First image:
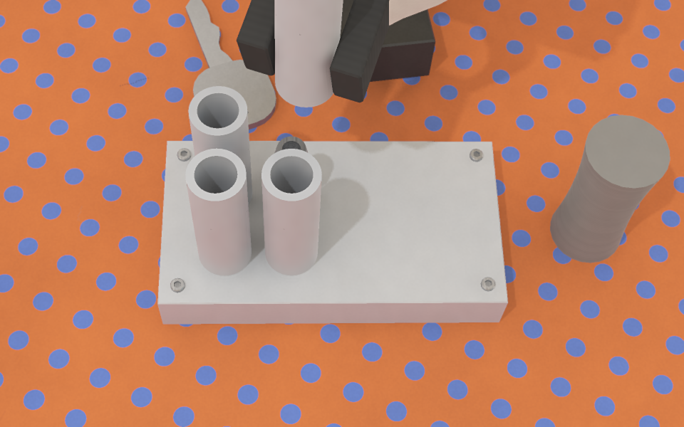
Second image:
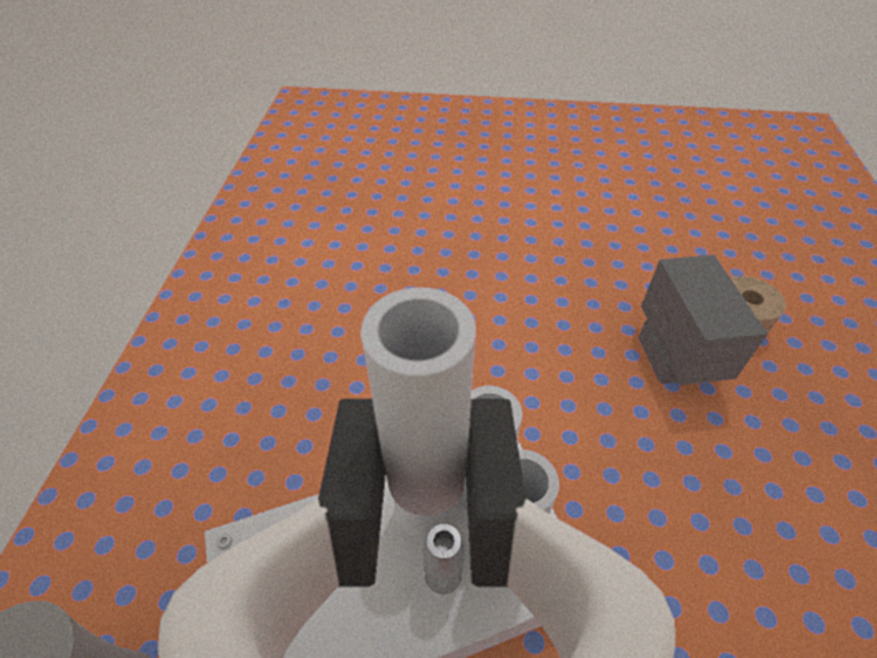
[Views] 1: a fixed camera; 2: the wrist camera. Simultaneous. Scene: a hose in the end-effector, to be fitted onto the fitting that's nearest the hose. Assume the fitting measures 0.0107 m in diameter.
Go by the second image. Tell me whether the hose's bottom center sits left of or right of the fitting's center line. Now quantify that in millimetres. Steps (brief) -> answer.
Bottom at [426, 478], fitting at [443, 540]
Gap along the axis ≈ 34.8 mm
Pushed straight on, it lands at [428, 541]
Its miss has a component of 15.1 px left
Scale that way ≈ 4.05 px/mm
Offset = 15.1 / 4.05 = 3.7 mm
Answer: 3.7 mm left
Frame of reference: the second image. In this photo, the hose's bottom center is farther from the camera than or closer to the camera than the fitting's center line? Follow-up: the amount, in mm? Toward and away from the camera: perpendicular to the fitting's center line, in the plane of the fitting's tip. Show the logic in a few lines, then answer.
The second image: bottom at [426, 478], fitting at [443, 540]
The first image: bottom at [305, 82], fitting at [291, 148]
Let g be the gap along the axis, d the offset away from the second image's camera, and s the offset to the right in the second image
s ≈ -3.7 mm
In the second image it looks 11.5 mm out along the axis: 0.34 g + 0.94 d + 0.04 s = 11.5
In the first image it looks 16.9 mm out along the axis: 0.51 g - 0.81 d + 0.28 s = 16.9
Solving: g = 34.8 mm, d = -0.2 mm
Answer: 0.2 mm closer
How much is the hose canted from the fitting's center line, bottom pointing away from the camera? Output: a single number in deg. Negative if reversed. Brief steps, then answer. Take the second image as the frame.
If it were straight, the hose would be seen about 26° from end-on
It's seen about 25° from end-on
Its tail end leans 26 - 25 = 1° closer to the camera, so its bottom points farther from the camera
Answer: 1
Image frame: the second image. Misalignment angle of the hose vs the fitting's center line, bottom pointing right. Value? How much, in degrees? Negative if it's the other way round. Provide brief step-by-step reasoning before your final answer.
Bottom at [426, 478]
30 mm back along its center line: [422, 395]
If it were straight, that would be at [423, 393]
The difference has a component of 1.3 px left
At about 6.33 px/mm, that's 1.3 / 6.33 = 0.2 mm
Its tail end leans asin(0.2 / 30) = 0° that way
Answer: 0
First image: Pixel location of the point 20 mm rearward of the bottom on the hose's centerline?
[307, 34]
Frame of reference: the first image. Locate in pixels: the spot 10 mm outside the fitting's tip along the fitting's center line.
[291, 130]
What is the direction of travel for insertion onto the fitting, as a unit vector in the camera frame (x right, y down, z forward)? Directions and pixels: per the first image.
[-0.04, 0.46, 0.89]
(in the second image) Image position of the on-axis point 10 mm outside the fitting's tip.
[444, 525]
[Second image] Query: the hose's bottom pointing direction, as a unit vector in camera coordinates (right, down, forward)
[0.01, 0.64, 0.76]
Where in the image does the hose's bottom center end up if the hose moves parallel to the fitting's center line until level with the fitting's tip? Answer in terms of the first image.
[304, 152]
